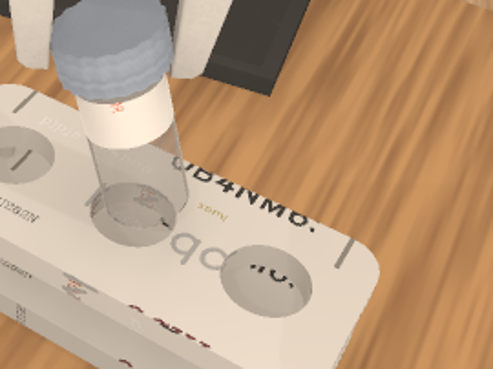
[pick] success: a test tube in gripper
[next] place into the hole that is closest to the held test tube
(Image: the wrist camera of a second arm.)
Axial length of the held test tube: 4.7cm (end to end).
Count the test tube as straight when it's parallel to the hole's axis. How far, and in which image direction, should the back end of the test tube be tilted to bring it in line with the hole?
17° to the right
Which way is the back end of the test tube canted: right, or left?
It's canted left.
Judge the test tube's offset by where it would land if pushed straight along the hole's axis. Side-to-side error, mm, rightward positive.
2.7 mm
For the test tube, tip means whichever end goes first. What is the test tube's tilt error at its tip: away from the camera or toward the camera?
The tip is off by 4° toward the camera.
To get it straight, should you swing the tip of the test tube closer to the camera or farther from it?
farther
